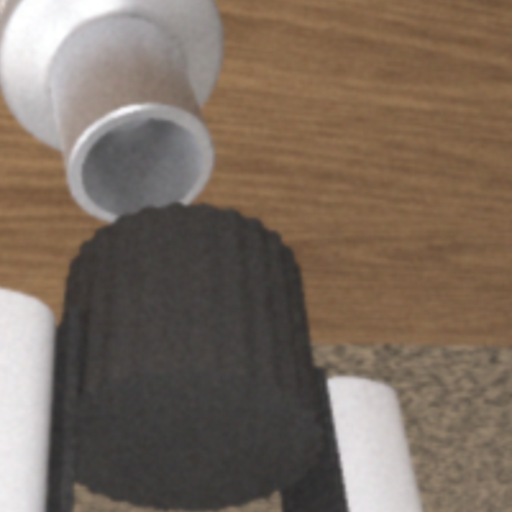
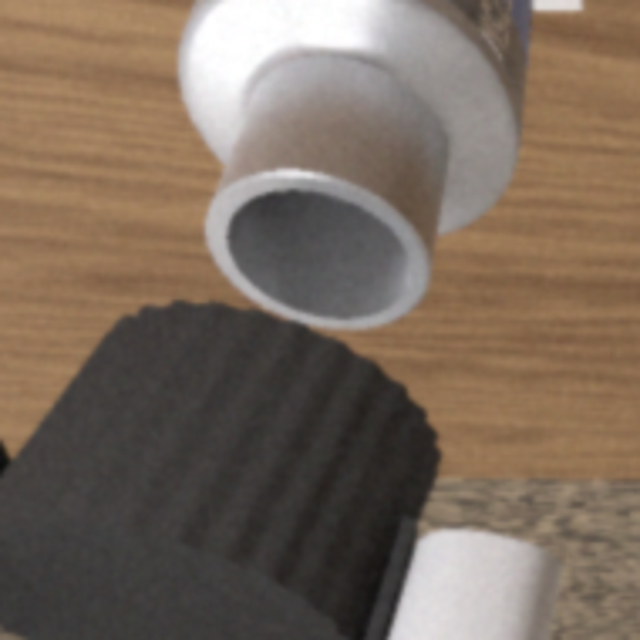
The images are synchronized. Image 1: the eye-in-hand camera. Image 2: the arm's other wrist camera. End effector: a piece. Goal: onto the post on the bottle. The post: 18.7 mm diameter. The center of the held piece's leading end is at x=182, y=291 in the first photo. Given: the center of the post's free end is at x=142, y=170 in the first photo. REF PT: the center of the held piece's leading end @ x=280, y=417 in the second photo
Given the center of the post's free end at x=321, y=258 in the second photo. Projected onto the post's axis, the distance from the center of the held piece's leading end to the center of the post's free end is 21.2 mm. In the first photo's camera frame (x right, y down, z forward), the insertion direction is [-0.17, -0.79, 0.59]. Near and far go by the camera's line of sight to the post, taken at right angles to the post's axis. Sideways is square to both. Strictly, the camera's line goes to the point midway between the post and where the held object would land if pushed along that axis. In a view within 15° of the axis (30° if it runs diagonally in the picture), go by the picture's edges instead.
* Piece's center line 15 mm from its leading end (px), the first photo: x=184, y=407
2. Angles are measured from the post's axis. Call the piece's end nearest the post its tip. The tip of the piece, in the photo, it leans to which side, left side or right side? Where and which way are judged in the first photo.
right
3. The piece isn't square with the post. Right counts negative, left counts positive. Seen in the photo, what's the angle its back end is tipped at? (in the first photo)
11°
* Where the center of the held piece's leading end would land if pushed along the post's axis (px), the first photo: x=146, y=165
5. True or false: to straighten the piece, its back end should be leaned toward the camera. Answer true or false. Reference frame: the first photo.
false
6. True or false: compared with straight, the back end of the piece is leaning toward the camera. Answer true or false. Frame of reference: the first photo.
true
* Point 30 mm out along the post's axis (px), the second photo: x=255, y=508
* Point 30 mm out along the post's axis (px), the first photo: x=195, y=361
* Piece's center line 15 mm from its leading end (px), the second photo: x=196, y=570
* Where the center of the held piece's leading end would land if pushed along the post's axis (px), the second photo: x=323, y=251
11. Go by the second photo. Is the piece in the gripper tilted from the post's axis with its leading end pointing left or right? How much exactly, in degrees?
Right, 10°
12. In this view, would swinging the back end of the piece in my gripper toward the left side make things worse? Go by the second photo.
Yes
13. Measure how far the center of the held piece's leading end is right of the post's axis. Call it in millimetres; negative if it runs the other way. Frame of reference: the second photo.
0.0
